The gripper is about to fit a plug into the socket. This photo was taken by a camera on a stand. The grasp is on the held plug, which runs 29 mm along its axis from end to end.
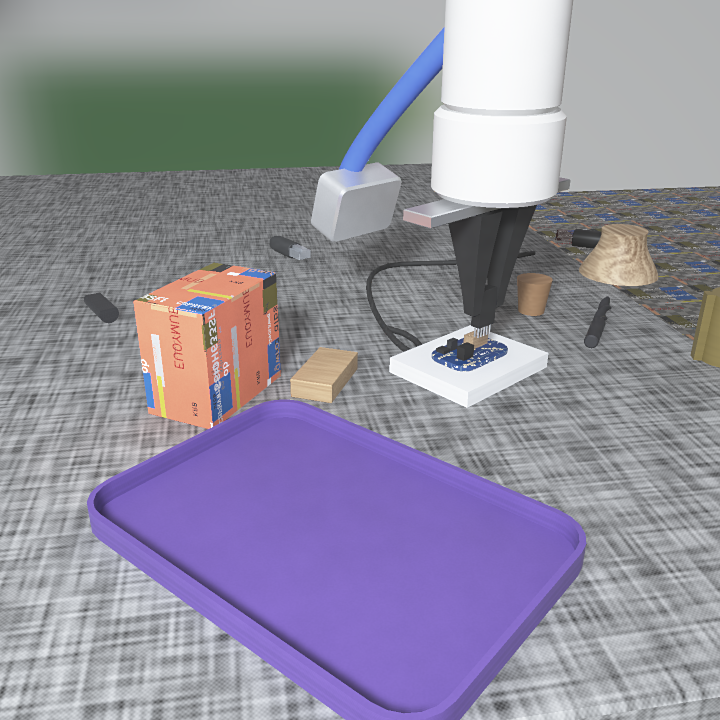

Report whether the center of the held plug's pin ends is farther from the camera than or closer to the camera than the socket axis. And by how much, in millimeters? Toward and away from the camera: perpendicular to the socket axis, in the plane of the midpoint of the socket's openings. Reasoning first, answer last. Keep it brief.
Tip at (481, 335), socket at (476, 333)
Gap along the axis ≈ 0.3 mm
Pushed straight in, it lands at (481, 335)
Its miss has a component of 1.8 px closer to the camera
Scale that way ≈ 0.67 px/mm
Offset = 1.8 / 0.67 = 2.7 mm
Answer: Closer, 2.7 mm
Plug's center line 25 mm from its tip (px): (485, 293)
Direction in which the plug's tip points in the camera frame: [-0.01, 0.92, 0.40]
